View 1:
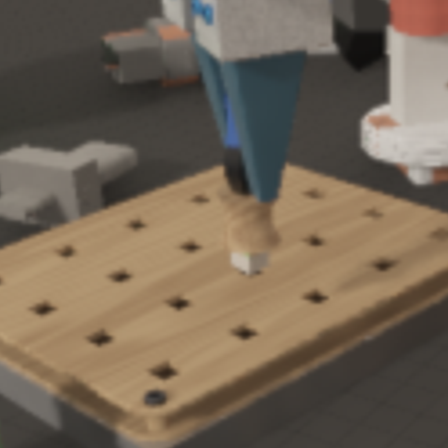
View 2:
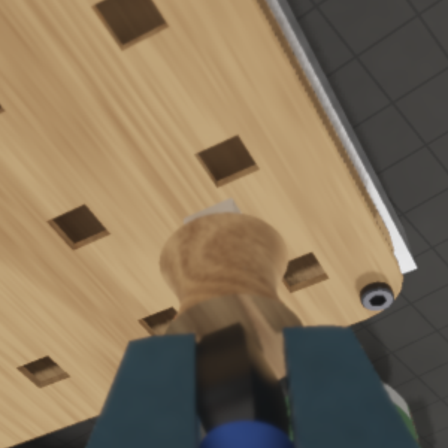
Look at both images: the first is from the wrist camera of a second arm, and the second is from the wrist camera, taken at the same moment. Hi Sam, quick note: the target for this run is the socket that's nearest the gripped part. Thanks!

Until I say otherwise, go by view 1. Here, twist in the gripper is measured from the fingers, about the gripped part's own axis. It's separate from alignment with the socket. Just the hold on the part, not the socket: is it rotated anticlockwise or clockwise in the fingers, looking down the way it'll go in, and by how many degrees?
Anticlockwise, 23°
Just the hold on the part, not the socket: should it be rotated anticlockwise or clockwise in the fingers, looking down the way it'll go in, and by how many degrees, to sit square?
Clockwise, 23°
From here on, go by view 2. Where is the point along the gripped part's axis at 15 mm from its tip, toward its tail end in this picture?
[230, 315]
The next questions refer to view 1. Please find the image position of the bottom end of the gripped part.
[251, 266]
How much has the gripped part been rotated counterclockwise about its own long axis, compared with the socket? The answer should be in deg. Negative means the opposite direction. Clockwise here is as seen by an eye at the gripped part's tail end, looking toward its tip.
-2
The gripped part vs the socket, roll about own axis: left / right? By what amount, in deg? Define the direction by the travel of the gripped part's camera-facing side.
2° left
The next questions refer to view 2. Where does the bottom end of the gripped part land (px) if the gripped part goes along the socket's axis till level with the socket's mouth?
[215, 145]
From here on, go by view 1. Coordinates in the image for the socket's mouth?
[245, 331]
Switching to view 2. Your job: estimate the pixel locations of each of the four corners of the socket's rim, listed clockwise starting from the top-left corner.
[193, 154], [237, 134], [260, 169], [217, 188]
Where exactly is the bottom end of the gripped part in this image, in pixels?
[219, 224]
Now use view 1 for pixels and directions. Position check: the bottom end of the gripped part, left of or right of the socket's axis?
right
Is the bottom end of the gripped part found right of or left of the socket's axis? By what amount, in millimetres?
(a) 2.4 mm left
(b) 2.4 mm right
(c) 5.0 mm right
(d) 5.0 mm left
b
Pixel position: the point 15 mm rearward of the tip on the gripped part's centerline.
[249, 208]
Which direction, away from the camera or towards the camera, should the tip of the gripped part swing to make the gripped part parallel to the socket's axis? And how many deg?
2° towards
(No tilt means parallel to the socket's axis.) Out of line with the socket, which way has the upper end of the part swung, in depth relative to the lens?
Toward the lens
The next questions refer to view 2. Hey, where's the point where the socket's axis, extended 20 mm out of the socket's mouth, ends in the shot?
[233, 262]
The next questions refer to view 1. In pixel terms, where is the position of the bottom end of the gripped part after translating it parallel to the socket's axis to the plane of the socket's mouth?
[255, 326]
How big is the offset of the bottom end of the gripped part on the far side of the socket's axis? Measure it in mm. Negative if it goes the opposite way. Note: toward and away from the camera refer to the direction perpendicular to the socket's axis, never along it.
2.2
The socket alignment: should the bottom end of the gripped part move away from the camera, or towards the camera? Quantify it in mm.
2.2 mm towards
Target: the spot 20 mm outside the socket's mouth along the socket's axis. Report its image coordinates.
[240, 256]
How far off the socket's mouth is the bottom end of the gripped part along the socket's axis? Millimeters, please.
16.4 mm
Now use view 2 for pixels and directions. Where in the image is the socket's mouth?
[227, 162]
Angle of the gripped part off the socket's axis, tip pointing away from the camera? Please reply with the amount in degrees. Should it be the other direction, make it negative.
1
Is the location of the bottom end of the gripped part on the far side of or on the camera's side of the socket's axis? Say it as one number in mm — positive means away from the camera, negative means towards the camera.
-2.9
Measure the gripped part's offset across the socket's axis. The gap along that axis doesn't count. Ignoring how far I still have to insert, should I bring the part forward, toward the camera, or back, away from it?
I should bring it back.
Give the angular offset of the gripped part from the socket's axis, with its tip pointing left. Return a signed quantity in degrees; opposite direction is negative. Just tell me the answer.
3
